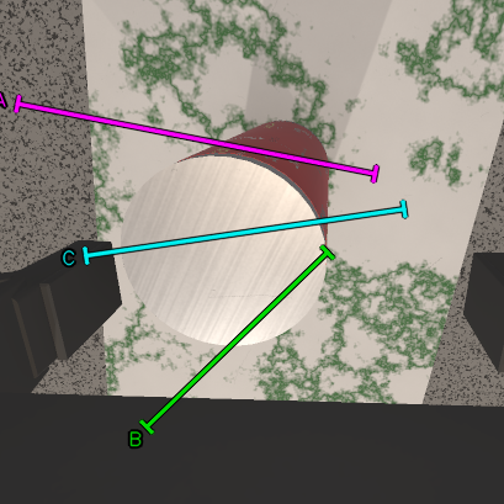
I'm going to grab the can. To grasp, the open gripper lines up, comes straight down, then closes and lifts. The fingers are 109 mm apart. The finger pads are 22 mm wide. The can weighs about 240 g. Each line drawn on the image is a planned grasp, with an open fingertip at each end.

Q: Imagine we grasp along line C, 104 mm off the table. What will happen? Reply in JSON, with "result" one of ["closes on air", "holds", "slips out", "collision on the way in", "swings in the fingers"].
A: {"result": "holds"}
